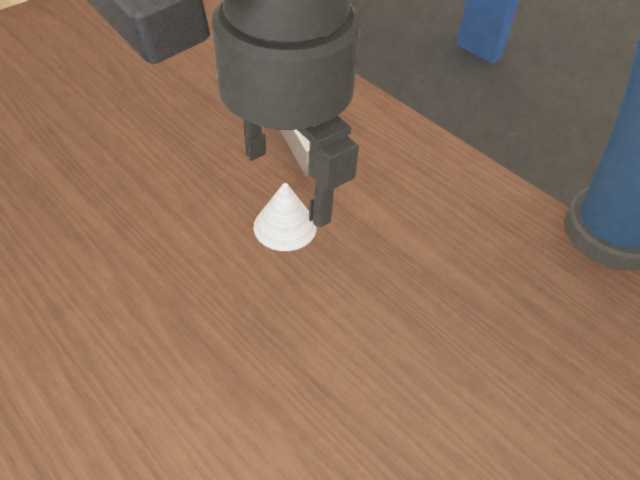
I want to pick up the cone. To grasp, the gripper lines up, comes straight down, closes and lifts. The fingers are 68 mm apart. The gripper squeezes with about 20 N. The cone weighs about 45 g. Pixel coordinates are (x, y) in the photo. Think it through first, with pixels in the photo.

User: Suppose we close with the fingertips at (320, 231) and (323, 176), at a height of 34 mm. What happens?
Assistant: Way in: clear.
Between the pads: nothing. They close 14 mm to the side of it.
Answer: The fingers miss it, and close on air.
